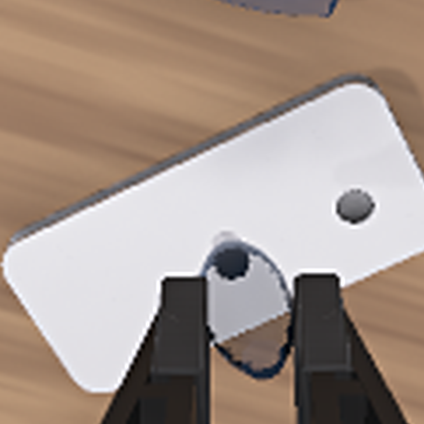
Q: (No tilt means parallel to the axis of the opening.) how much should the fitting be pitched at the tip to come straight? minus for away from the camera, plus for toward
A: +7°
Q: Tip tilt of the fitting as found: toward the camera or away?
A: As found, the tip is tilted 7° away from the camera.
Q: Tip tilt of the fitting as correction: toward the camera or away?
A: As correction, the tip should be tilted 7° toward the camera.
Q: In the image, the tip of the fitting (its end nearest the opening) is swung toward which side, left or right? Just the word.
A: left
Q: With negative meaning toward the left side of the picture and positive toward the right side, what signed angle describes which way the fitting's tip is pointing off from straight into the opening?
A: -8°
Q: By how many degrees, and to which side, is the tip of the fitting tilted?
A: 8° to the left
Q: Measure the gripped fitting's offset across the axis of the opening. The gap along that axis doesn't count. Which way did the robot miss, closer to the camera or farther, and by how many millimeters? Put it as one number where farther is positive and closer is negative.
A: -5.9 mm
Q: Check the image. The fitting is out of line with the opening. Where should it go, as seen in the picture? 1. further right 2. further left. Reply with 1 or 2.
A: 1
